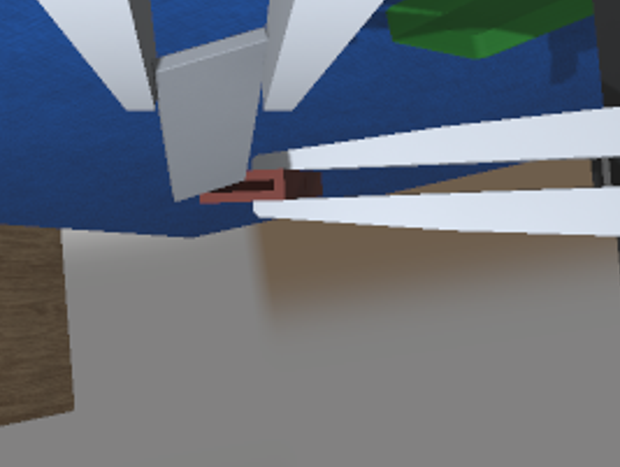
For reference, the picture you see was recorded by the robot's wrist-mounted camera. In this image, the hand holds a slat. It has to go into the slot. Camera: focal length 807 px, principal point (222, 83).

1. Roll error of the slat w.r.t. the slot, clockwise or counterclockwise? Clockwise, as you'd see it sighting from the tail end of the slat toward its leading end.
Counterclockwise
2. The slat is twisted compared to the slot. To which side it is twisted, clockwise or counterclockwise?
Counterclockwise
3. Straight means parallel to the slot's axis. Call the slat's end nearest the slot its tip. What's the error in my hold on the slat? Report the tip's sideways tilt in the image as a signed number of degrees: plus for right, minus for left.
-16°
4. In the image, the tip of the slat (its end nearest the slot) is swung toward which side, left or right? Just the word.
left
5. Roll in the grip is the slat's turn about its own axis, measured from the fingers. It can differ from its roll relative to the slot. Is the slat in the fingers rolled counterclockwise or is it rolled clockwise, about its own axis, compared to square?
Counterclockwise
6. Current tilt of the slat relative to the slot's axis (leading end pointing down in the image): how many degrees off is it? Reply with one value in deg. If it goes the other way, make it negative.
14
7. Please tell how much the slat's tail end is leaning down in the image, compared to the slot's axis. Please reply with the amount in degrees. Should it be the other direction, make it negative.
-14
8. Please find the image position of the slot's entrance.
(240, 186)
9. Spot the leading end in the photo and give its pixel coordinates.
(208, 186)
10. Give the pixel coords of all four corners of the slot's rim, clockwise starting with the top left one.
(208, 182), (273, 179), (274, 190), (208, 193)
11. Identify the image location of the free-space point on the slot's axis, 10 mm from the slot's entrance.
(231, 186)
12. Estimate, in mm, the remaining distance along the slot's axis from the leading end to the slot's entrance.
Hard to tell when looking along the axis: probably 19 to 42 mm. A side view would help.
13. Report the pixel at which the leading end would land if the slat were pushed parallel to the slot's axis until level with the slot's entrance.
(233, 186)
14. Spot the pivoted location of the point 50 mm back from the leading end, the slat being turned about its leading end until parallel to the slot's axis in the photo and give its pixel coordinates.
(131, 188)
